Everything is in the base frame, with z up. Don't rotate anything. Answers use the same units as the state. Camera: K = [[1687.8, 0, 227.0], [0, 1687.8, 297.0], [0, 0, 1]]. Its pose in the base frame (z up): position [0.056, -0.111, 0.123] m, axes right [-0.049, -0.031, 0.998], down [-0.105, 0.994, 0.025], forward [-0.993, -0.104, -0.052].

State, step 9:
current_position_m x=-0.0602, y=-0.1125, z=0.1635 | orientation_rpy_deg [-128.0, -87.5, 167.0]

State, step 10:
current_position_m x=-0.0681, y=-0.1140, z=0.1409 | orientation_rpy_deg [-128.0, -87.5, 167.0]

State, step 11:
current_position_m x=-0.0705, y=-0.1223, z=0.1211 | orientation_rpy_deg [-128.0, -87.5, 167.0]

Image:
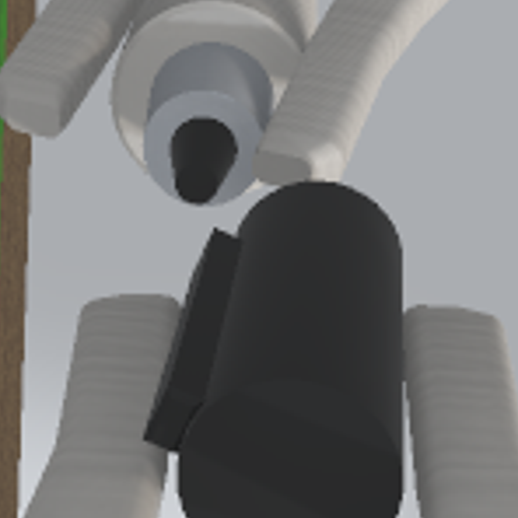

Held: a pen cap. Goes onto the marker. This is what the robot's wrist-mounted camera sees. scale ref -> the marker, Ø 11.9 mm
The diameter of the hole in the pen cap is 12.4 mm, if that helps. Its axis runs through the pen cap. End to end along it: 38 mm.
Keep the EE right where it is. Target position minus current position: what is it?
x=0.0000, y=0.0000, z=0.0000
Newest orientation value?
[-128.0, -87.5, 167.0]
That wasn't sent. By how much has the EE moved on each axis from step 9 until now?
x=-0.0103, y=-0.0098, z=-0.0424
